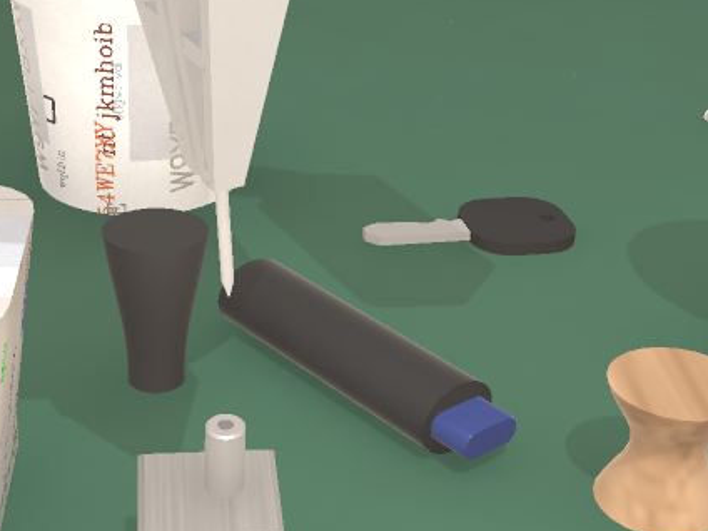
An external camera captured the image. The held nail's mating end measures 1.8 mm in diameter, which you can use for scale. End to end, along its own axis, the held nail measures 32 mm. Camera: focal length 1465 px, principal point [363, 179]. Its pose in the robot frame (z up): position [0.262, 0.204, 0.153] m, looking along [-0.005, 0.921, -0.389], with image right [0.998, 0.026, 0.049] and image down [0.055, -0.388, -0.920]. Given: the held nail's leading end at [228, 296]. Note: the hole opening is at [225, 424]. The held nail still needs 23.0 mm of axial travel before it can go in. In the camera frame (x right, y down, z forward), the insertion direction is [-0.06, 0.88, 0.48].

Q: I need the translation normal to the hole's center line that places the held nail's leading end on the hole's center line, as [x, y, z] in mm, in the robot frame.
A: [-0.1, -0.1, 0.0]
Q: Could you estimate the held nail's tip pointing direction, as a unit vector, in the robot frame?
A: [0.07, 0.06, -1.00]
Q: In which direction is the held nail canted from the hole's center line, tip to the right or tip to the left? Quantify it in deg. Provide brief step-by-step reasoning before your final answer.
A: Tip at [228, 296]
10 mm back along its center line: [224, 234]
If it were straight, that would be at [230, 236]
The difference has a component of 5.7 px to the left
At about 7.19 px/mm, that's 5.7 / 7.19 = 0.8 mm
Its tail end leans asin(0.8 / 10) = 5° that way, so its tip points to the right
Answer: right, 5°
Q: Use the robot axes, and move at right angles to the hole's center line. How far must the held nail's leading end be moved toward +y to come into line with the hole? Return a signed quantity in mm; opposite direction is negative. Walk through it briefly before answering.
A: Move to the right ≈ -0.1 mm, along [1.00, 0.10, -0.01]
Move away from the viewer ≈ -0.1 mm, along [-0.10, 0.99, 0.10]
y: -0.1 × 0.1 + -0.1 × 0.99 = -0.1 mm
Answer: -0.1
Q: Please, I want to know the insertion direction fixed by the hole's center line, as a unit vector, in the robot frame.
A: [-0.02, 0.10, -0.99]
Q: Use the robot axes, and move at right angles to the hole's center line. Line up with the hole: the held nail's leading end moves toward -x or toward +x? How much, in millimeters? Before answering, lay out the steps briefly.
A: Move to the right ≈ -0.1 mm, along [1.00, 0.10, -0.01]
Move away from the viewer ≈ -0.1 mm, along [-0.10, 0.99, 0.10]
x: -0.1 × 1.0 + -0.1 × -0.1 = -0.1 mm
Answer: -x, 0.1 mm
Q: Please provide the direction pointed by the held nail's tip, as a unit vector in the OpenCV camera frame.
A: [0.02, 0.90, 0.44]
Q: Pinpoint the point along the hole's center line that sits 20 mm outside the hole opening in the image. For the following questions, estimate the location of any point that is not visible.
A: [228, 313]
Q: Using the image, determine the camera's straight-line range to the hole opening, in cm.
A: 22.4 cm
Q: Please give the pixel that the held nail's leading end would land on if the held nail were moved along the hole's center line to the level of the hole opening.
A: [226, 424]
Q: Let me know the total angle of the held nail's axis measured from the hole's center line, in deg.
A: 5°
